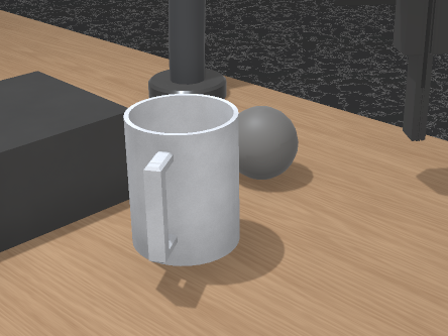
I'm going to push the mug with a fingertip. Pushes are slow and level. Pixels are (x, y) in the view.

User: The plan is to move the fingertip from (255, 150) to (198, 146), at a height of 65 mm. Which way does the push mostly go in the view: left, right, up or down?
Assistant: left

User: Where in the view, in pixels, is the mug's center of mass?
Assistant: (181, 189)

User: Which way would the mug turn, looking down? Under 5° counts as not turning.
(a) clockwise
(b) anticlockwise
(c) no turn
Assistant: b
